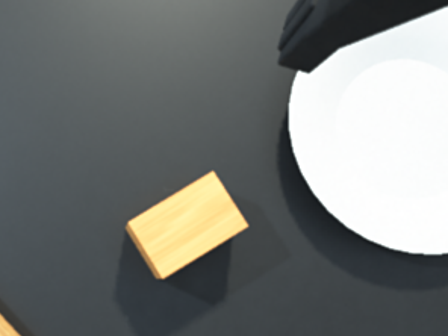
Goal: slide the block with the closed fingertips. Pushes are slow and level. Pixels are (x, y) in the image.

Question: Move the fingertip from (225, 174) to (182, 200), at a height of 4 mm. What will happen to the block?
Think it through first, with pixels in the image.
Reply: In the image, it goes mostly left.
The center of mass is at (183, 227).
The push's line passes above the center of mass.
Pushing left, above the center of mass, turns it counterclockwise.
Answer: It slides, and turns counterclockwise by about 20° (seen from above).
